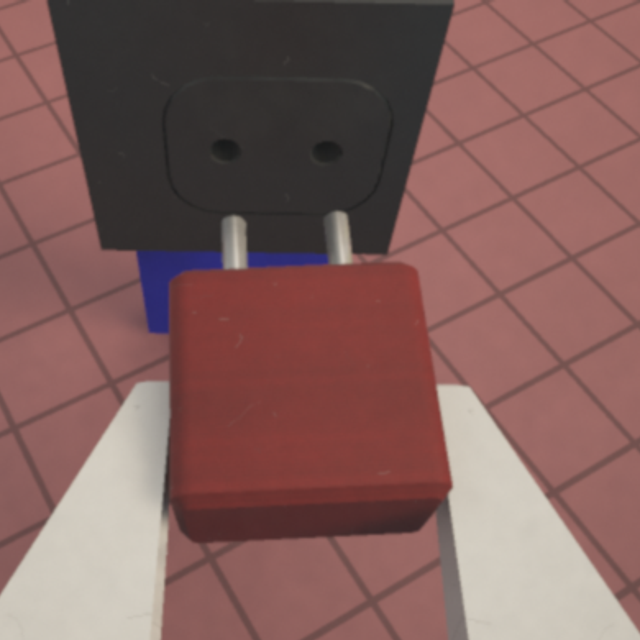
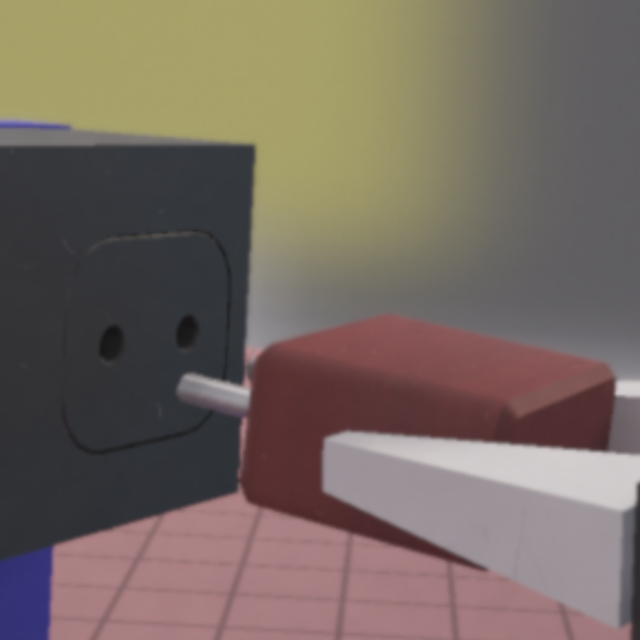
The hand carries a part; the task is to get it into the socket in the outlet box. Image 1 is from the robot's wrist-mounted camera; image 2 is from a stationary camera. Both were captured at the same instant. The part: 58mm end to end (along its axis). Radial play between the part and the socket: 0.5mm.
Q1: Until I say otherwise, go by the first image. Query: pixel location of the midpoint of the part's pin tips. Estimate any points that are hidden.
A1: x=284, y=219

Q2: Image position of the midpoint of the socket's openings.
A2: x=275, y=152

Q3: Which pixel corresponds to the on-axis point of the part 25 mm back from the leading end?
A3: x=293, y=337

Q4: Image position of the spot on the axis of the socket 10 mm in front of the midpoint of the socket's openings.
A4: x=276, y=192

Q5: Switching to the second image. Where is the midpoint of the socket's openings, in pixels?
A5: x=151, y=338

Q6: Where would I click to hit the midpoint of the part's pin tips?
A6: x=218, y=377

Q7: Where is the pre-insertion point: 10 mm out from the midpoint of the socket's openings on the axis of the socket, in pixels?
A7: x=202, y=346

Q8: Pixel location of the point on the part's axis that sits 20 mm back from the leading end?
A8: x=330, y=405

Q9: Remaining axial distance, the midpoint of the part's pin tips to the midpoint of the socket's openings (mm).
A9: 12.2 mm

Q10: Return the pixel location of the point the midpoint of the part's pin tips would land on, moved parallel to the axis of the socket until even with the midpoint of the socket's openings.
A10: x=156, y=367

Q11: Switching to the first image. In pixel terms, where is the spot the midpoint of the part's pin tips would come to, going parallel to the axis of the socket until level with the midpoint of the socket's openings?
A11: x=283, y=171

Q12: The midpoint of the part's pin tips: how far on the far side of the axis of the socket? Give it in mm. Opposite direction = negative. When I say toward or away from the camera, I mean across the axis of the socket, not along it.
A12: 4.8

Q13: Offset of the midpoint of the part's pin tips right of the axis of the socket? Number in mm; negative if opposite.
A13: 1.3

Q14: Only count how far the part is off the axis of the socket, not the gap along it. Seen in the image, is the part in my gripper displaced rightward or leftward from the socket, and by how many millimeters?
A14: Rightward, 1.3 mm

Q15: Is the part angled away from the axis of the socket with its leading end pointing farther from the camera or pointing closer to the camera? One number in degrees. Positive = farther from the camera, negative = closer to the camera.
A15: -5

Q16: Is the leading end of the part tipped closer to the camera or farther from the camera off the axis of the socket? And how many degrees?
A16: 5° closer

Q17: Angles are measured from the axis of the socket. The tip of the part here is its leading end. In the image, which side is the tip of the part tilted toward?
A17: Left

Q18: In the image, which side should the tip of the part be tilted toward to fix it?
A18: Right

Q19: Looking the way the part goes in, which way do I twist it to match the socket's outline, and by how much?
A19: Clockwise, 2°

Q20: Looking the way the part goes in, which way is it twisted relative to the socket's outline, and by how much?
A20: Counterclockwise, 2°
